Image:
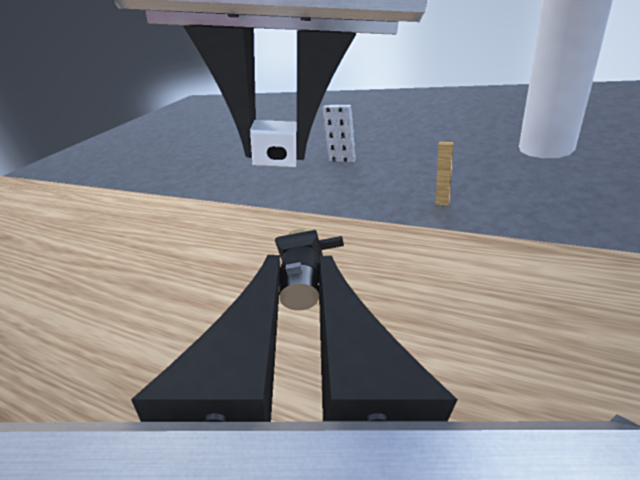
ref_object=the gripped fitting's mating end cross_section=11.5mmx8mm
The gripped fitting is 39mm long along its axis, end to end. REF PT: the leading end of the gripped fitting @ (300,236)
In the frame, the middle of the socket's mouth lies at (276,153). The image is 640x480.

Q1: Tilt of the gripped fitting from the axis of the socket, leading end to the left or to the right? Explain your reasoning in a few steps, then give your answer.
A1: Leading end at (300,236)
30 mm back along its center line: (299,281)
If it were straight, that would be at (295,283)
The difference has a component of 3.5 px to the right
At about 2.64 px/mm, that's 3.5 / 2.64 = 1.3 mm
Its back end leans asin(1.3 / 30) = 2° that way, so its leading end points to the left
Answer: Left
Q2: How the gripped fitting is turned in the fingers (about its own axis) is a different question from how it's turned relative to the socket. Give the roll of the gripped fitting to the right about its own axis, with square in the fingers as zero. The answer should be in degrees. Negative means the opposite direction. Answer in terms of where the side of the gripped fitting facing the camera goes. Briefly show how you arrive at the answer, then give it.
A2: Across its leading end, its midline runs from (288,238) to (312,233)
Square in the fingers, that would run from (288,235) to (312,236)
So it's rolled about 14° to the left
Answer: -14
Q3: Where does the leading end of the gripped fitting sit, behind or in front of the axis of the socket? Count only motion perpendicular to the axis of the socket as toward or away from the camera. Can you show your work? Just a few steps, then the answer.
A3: Leading end at (300,236), socket at (276,153)
Gap along the axis ≈ 69.5 mm
Pushed straight in, it lands at (307,165)
Its miss has a component of 6.3 px away from the viewer
Scale that way ≈ 1.59 px/mm
Offset = 6.3 / 1.59 = 4.0 mm
Answer: Behind
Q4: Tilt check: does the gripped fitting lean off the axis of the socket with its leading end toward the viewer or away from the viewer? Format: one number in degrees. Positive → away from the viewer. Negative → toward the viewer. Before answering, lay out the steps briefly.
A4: If it were straight, the gripped fitting would be seen about 37° from end-on
It's seen about 35° from end-on
Its back end leans 37 - 35 = 2° toward the viewer, so its leading end points away from the viewer
Answer: 2
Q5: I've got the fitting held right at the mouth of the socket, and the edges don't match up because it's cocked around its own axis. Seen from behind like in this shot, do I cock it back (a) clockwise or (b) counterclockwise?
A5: a
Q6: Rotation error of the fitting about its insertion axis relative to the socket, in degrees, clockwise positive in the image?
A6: -14
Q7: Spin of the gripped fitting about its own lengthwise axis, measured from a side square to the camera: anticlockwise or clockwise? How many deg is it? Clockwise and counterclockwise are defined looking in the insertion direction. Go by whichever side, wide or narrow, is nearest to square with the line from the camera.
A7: Anticlockwise, 14°
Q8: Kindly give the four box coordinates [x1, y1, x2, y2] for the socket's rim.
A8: [266, 146, 287, 160]
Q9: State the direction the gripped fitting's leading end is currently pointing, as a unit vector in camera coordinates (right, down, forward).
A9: [-0.02, -0.59, 0.81]
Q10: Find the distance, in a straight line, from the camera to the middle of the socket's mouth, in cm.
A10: 22.4 cm
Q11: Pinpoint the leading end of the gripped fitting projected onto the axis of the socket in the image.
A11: (259,221)
